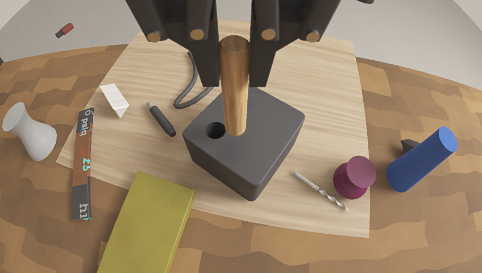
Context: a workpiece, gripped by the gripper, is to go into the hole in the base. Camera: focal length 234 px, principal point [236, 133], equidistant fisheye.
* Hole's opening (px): [215, 130]
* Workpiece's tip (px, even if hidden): [235, 127]
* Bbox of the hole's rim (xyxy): [205, 121, 225, 139]
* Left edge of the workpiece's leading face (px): [227, 128]
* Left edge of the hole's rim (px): [205, 131]
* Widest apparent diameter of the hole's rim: 20 px
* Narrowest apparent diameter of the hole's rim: 17 px
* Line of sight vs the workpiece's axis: 29°
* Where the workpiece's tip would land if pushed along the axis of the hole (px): [235, 136]
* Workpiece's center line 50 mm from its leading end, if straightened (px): [234, 70]

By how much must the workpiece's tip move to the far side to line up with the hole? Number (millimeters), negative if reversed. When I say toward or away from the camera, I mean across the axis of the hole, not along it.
6

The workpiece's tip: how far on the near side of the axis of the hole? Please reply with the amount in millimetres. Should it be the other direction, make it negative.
6

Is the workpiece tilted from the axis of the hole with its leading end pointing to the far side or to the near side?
Far side

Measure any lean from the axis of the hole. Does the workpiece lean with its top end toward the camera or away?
toward

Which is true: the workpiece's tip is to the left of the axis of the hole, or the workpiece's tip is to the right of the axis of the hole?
Right

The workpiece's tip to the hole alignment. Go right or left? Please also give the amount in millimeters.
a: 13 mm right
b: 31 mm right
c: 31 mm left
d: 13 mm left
d
